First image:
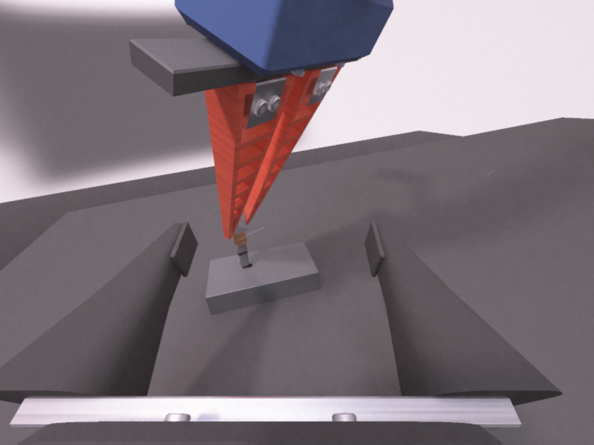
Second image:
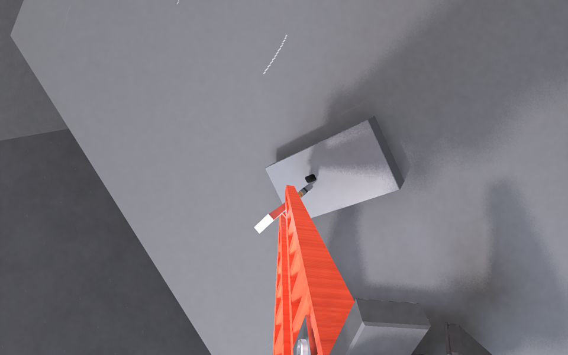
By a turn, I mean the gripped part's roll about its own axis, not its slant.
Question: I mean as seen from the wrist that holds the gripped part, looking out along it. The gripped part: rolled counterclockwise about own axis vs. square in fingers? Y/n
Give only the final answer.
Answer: no

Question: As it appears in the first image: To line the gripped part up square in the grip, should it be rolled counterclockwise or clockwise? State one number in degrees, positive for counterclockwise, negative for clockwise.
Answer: 25.8

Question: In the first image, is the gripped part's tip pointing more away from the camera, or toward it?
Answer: away

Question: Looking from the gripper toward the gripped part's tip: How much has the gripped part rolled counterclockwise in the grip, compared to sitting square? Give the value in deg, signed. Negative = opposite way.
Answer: -25.8

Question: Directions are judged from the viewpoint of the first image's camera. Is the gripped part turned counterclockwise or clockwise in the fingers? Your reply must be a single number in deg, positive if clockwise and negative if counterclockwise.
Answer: 25.8
